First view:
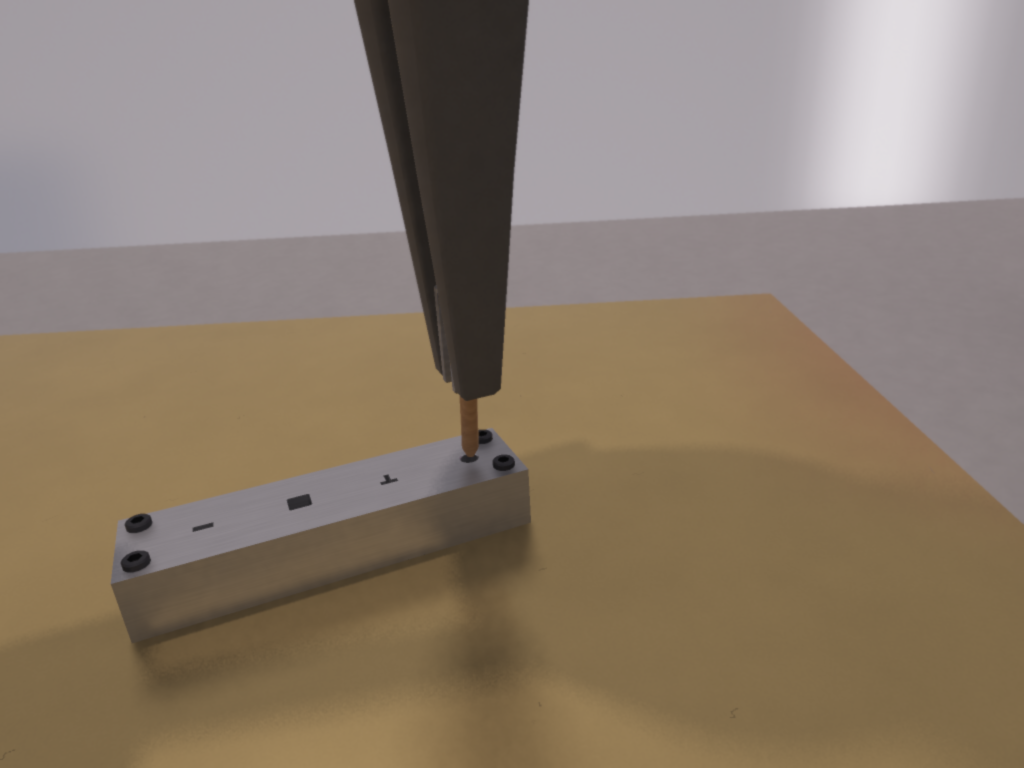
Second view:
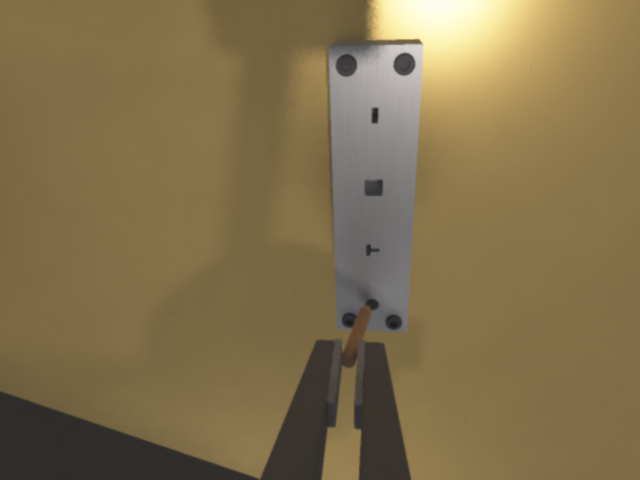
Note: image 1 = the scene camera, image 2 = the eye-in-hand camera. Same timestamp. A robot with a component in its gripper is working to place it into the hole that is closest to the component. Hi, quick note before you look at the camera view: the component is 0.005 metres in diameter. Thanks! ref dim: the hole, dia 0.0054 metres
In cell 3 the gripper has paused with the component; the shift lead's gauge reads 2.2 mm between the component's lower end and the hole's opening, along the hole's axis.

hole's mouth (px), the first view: [469, 457]
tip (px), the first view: [470, 454]
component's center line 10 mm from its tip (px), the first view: [469, 428]
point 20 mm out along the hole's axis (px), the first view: [463, 398]
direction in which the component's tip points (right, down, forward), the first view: [-0.01, 0.83, 0.56]
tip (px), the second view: [366, 307]
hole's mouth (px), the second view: [372, 304]
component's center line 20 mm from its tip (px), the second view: [355, 340]
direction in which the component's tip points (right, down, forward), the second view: [0.29, -0.43, 0.86]
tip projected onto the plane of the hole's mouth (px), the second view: [367, 304]
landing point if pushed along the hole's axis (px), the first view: [471, 460]
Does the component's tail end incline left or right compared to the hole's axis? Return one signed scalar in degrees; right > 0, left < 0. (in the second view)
-10
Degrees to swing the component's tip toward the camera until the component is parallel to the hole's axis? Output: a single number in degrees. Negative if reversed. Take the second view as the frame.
+1
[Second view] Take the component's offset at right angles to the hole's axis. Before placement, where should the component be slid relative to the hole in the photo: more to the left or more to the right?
It should be slid more to the right.
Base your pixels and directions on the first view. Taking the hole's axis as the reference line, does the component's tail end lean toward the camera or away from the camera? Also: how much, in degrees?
10° toward
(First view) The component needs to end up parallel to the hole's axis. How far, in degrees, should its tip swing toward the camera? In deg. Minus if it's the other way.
+10
